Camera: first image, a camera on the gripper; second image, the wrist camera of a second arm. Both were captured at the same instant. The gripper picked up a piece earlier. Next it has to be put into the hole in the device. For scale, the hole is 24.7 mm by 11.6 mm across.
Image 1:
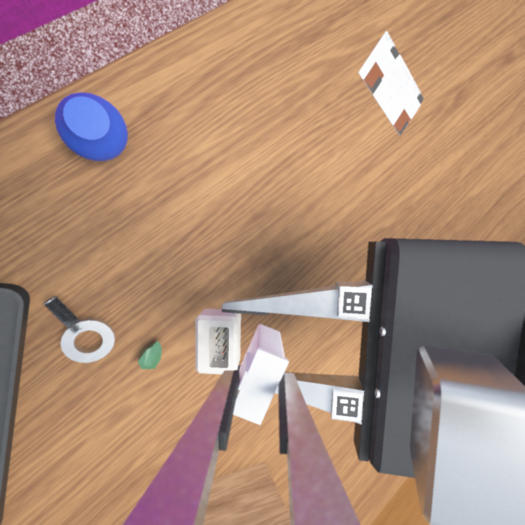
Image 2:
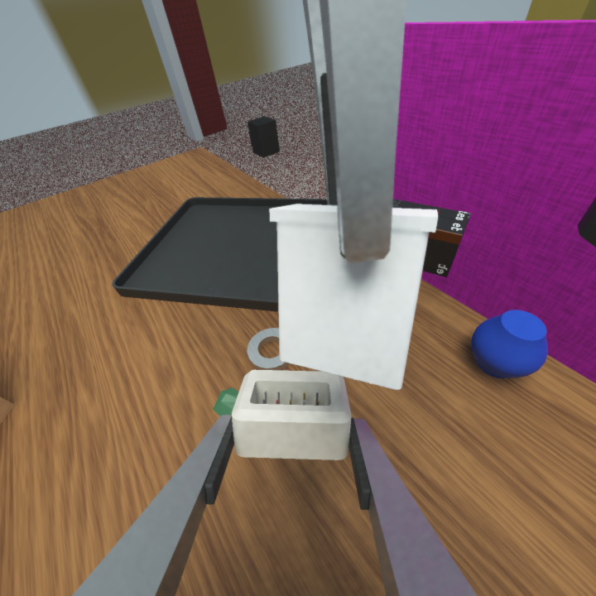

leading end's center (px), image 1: (259, 350)
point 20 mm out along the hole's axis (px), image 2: (291, 335)
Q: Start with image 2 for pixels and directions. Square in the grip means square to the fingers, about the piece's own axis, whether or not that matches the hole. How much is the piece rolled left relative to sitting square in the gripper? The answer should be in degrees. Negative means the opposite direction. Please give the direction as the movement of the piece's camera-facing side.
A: 21
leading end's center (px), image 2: (342, 360)
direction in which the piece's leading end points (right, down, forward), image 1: [-0.01, -0.11, 0.99]
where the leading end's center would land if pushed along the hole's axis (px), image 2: (335, 460)
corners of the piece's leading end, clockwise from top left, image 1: (259, 323), (280, 332), (260, 377), (239, 369)
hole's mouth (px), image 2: (291, 392)
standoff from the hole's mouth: 27.1 mm
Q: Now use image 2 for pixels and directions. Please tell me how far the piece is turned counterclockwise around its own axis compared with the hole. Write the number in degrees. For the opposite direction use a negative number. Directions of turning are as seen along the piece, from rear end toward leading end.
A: -21
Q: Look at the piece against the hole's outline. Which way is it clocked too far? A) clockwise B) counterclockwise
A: A
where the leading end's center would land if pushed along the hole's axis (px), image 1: (262, 329)
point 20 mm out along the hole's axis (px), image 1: (210, 364)
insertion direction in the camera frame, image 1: [0.04, -0.11, 0.99]
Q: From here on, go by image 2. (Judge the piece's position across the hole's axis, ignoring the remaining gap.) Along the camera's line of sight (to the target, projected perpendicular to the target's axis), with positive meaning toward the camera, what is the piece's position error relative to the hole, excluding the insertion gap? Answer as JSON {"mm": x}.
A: {"mm": 24.4}
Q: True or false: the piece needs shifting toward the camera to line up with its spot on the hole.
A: False
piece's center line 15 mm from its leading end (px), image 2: (347, 291)
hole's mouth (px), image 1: (218, 347)
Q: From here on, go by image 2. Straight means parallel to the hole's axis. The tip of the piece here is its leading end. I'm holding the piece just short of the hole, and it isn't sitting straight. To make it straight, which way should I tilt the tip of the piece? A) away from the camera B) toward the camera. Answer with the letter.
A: B
